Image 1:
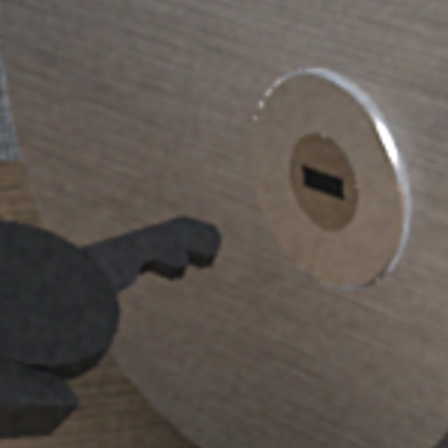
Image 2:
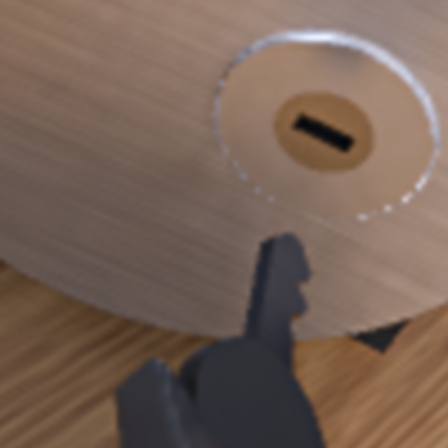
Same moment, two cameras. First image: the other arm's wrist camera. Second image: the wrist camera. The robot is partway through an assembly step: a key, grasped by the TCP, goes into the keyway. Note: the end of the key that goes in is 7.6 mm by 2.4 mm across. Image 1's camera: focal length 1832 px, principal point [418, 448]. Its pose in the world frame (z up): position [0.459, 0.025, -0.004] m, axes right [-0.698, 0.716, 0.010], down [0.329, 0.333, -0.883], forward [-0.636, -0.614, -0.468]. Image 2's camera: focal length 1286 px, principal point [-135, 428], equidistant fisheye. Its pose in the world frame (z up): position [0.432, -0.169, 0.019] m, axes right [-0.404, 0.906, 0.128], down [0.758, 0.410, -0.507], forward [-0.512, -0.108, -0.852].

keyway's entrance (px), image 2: [324, 132]
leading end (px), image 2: [289, 242]
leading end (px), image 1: [214, 236]
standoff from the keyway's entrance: 19.1 mm
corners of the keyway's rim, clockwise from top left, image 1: [302, 164], [344, 179], [344, 200], [302, 185]
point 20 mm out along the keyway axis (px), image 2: [296, 234]
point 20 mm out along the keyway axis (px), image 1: [209, 219]
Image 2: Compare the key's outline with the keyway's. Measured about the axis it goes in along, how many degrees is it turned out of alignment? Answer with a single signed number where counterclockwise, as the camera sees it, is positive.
-29 degrees
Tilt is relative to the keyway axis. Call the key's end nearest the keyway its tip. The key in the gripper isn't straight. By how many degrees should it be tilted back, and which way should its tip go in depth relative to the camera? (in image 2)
2°, tip toward the camera
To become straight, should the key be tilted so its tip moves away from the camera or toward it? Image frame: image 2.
It should be tilted so its tip moves toward the camera.
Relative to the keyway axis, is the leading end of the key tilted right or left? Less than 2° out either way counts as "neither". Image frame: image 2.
left
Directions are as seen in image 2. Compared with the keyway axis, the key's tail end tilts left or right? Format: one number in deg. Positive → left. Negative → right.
-5
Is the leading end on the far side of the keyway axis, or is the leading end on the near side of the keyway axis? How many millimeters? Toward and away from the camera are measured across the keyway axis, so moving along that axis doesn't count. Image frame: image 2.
2.5 mm to the far side
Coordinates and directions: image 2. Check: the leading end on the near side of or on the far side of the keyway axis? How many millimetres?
2.5 mm to the far side
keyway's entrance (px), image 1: [323, 182]
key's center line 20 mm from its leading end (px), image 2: [269, 363]
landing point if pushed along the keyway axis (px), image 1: [323, 200]
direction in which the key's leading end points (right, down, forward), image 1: [0.64, -0.32, 0.70]
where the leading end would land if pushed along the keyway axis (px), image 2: [316, 145]
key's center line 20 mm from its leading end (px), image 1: [96, 275]
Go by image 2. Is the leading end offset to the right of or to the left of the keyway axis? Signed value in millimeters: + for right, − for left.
-0.5
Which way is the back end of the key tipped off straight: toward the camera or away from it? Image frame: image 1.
The back end is tipped toward the camera.
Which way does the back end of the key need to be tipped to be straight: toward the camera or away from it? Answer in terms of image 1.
The back end needs to be tipped away from the camera.
